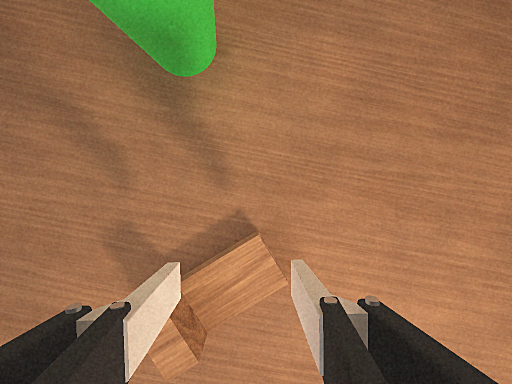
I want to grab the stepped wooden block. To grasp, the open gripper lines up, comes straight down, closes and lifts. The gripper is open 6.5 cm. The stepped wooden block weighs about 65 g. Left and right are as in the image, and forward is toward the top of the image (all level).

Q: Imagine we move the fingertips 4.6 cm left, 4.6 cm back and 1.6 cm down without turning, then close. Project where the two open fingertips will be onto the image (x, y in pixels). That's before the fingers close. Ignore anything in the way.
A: (118, 340) and (217, 337)

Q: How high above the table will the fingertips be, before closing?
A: 4.1 cm

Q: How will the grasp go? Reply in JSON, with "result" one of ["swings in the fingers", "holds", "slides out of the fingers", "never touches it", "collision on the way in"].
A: {"result": "holds"}

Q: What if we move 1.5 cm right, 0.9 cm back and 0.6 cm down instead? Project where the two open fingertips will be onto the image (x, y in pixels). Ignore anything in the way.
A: (208, 290) and (313, 288)

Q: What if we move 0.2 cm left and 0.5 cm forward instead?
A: (176, 271) and (287, 269)

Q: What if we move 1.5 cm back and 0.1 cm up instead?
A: (180, 306) and (291, 303)

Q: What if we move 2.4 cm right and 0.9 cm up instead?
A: (219, 286) and (336, 284)

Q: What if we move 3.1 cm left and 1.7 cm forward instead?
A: (125, 251) and (238, 249)

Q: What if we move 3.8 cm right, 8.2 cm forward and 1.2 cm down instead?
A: (245, 144) and (347, 143)

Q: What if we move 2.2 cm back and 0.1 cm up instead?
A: (180, 318) and (291, 315)
